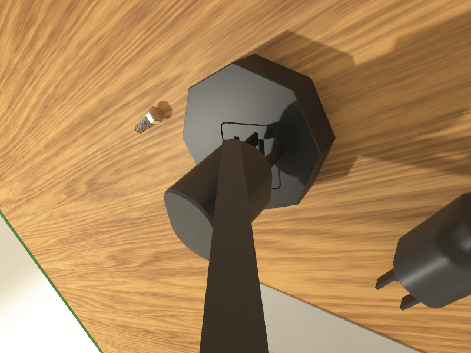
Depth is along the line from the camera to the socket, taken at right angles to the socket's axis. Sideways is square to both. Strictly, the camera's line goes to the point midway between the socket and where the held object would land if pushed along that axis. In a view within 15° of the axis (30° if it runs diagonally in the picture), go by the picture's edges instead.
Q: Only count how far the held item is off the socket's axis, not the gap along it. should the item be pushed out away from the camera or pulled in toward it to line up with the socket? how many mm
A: pushed out away from the camera, 11.6 mm

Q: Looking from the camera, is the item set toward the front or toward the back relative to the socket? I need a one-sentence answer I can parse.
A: It is set toward the front.

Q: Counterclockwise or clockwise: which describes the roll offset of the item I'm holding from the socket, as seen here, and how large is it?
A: Clockwise, 13°.

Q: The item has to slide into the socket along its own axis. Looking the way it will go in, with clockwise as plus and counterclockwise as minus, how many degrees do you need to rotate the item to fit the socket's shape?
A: -13°

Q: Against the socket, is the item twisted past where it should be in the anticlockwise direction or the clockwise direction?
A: clockwise

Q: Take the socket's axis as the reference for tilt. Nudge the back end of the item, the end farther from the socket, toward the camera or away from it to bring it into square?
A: Toward the camera

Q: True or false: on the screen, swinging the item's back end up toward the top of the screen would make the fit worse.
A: False

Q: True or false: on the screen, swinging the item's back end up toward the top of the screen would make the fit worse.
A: False

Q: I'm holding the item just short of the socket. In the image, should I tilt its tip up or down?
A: Down
